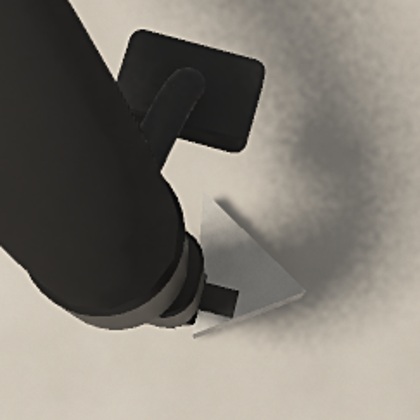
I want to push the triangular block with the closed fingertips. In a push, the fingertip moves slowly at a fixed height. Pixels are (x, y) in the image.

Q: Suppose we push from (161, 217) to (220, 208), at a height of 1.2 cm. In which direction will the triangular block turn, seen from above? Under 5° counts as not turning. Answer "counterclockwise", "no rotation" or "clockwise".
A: clockwise
